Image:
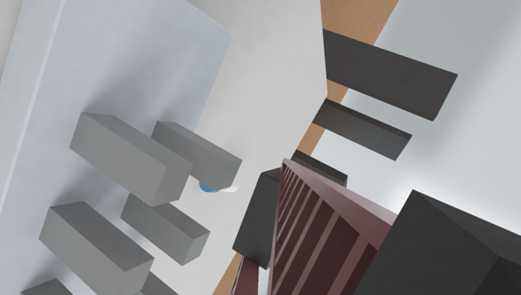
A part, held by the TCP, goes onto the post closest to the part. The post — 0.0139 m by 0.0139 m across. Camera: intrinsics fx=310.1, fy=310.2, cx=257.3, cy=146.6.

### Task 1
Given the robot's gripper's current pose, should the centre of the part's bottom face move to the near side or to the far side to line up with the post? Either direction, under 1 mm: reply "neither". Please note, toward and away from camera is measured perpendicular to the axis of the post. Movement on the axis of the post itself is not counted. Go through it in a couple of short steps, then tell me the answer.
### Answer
Leading end at (262, 203), post at (229, 174)
Gap along the axis ≈ 18.4 mm
Pushed straight on, it lands at (228, 182)
Its miss has a component of 3.1 px to the far side
Scale that way ≈ 0.87 px/mm
Offset = 3.1 / 0.87 = 3.6 mm
Final answer: Near side
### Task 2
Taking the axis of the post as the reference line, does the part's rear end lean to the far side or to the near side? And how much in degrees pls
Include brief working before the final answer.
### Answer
If it were straight, the part would be seen about 75° from end-on
It's seen about 74° from end-on
Its rear end leans 75 - 74 = 1° to the near side, so its leading end points to the far side
Final answer: 1° to the near side
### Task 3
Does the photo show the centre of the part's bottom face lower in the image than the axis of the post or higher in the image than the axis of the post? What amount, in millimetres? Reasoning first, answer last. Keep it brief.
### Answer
Leading end at (262, 203), post at (229, 174)
Gap along the axis ≈ 18.4 mm
Pushed straight on, it lands at (228, 182)
Its miss has a component of 6.9 px toward the bottom of the picture
Scale that way ≈ 2.29 px/mm
Offset = 6.9 / 2.29 = 3.0 mm
Final answer: 3.0 mm lower
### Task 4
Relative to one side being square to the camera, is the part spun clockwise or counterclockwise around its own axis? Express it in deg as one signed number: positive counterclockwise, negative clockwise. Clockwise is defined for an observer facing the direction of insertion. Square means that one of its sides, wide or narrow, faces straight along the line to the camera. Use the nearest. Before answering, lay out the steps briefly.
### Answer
Across its leading end, its midline runs from (249, 237) to (276, 167)
Square to the camera, that would run from (244, 239) to (280, 168)
So it's rolled about 21° counterclockwise
Final answer: +21
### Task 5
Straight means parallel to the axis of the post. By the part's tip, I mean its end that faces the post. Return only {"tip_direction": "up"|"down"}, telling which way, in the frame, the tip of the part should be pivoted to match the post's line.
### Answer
{"tip_direction": "up"}
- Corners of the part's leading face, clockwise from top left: (260, 171), (289, 164), (264, 227), (230, 250)
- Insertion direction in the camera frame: [-0.83, -0.44, 0.35]
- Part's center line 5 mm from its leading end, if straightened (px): (272, 209)
